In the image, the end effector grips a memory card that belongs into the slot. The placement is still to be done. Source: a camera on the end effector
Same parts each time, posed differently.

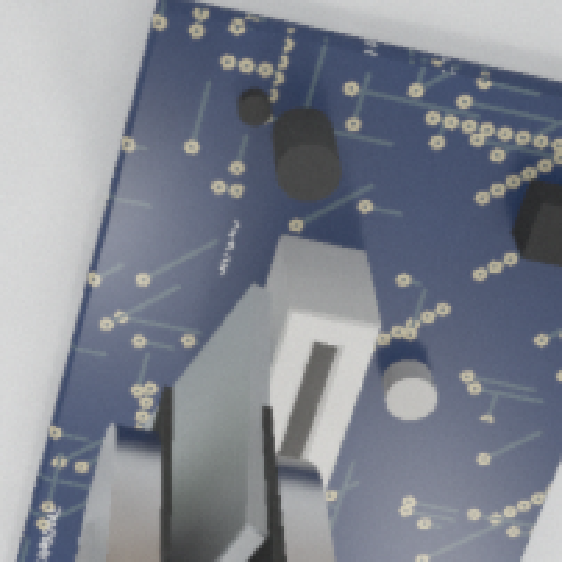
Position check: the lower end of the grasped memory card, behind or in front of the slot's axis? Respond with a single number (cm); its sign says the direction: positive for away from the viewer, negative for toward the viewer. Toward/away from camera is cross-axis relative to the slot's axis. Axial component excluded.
-1.2

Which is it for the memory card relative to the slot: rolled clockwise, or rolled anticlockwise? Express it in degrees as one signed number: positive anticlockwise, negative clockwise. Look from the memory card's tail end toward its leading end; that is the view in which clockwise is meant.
-19

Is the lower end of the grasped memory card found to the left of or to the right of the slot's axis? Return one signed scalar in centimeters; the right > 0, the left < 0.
-1.0
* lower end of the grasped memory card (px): (199, 366)
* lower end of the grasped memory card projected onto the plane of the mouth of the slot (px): (199, 352)

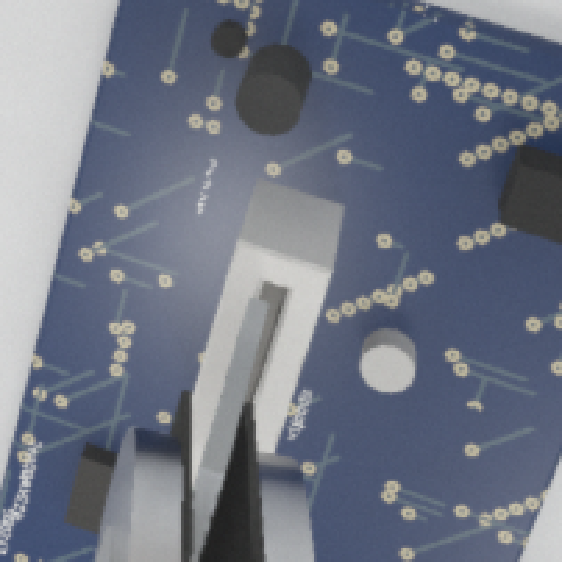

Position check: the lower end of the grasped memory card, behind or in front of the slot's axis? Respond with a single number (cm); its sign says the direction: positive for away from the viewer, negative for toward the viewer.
0.1

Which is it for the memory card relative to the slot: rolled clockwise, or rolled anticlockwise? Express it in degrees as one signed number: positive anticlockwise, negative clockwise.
0

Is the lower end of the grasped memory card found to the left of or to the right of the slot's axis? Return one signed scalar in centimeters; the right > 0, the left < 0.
-0.1
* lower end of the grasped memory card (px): (228, 401)
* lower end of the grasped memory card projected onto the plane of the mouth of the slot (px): (231, 390)

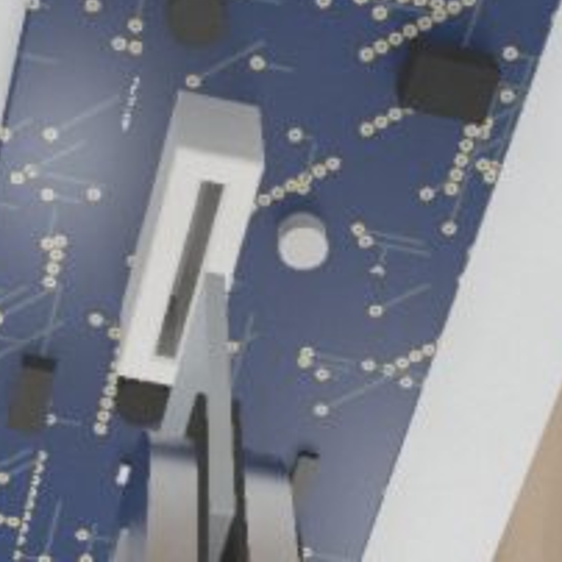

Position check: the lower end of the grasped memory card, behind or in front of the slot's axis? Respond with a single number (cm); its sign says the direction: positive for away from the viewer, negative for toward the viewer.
0.0

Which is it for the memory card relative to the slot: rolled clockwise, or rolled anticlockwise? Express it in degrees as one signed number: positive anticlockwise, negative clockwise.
0

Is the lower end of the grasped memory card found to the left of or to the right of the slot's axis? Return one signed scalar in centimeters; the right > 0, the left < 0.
0.0
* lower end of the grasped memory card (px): (188, 367)
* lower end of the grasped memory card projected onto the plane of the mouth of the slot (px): (188, 274)

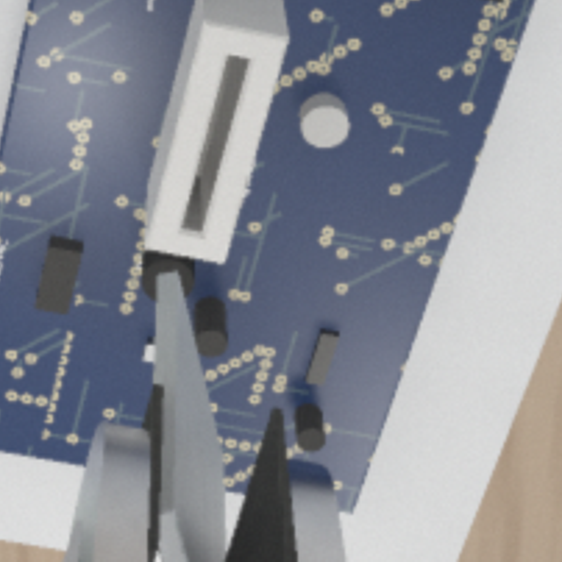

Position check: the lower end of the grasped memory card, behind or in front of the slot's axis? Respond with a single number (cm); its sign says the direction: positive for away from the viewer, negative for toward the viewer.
1.1

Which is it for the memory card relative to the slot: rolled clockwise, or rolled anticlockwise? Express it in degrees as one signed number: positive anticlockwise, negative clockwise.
25

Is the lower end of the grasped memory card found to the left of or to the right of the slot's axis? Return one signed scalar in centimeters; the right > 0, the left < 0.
-0.3
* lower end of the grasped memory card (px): (191, 367)
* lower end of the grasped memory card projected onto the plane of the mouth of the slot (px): (190, 228)

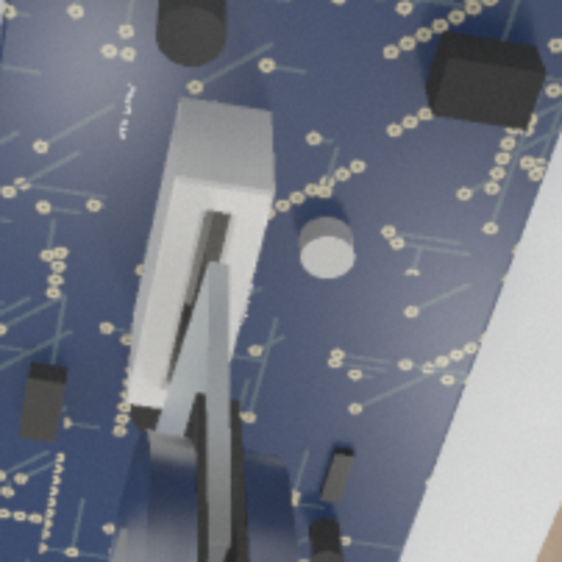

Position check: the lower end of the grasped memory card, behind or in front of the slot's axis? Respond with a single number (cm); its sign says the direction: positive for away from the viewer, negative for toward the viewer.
0.3

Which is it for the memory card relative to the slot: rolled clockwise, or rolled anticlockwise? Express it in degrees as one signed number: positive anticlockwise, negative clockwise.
-3

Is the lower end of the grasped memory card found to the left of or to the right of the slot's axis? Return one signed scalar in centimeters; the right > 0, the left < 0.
0.0
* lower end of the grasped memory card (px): (191, 347)
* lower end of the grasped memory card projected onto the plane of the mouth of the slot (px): (192, 328)

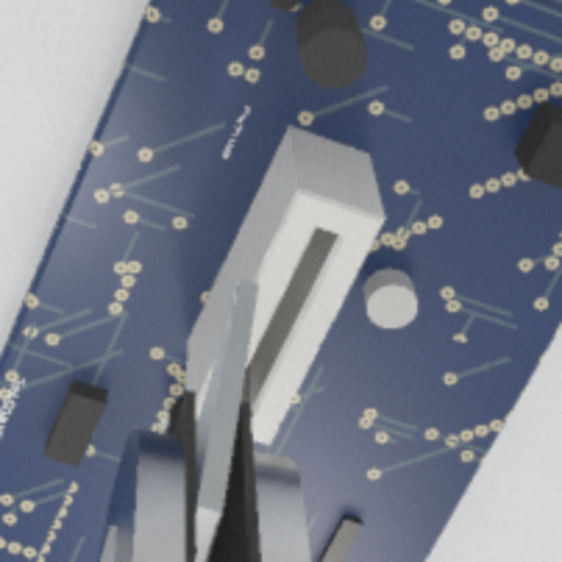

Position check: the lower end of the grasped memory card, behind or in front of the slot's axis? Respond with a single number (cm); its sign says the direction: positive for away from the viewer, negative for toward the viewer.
0.1

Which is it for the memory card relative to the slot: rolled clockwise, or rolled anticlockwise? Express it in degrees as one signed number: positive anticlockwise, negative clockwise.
8

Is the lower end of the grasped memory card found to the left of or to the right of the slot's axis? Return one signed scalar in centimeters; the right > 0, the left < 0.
-0.7
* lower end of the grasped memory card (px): (221, 375)
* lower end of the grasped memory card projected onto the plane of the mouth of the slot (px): (220, 333)
